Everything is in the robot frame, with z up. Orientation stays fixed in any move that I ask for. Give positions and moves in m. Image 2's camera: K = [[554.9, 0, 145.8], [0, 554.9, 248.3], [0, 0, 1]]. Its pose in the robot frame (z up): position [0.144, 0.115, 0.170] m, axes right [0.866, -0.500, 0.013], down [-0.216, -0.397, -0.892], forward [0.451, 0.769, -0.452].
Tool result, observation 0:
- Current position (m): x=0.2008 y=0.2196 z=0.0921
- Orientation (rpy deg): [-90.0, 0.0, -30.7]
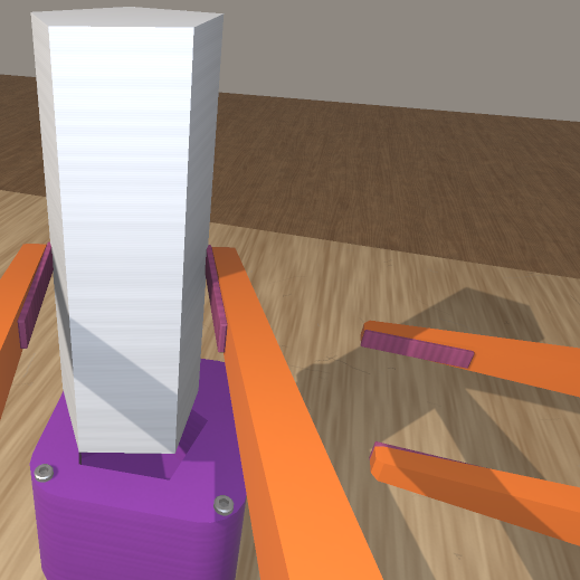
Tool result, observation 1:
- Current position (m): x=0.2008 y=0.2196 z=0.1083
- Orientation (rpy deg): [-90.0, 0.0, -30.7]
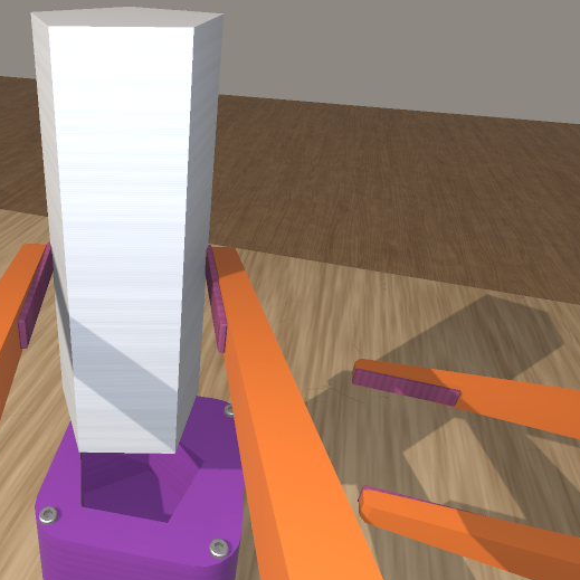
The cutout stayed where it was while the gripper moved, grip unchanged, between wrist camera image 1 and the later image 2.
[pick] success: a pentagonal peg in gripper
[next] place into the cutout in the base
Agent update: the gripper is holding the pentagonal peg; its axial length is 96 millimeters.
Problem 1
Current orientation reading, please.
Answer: [-90.0, 0.0, -30.7]
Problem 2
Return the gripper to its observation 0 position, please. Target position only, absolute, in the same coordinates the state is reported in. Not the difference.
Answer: x=0.2008 y=0.2196 z=0.0921
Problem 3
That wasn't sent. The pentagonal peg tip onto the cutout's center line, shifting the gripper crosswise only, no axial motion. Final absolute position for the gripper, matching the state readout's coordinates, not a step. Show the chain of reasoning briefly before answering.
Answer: Now at x=0.2008 y=0.2196 z=0.1083
Move by x=0.0038 y=0.0025 z=0.0000
x: 0.2008 + 0.0038 = 0.2046
y: 0.2196 + 0.0025 = 0.2221
z: 0.1083 + 0.0000 = 0.1083
Answer: x=0.2046 y=0.2221 z=0.1083
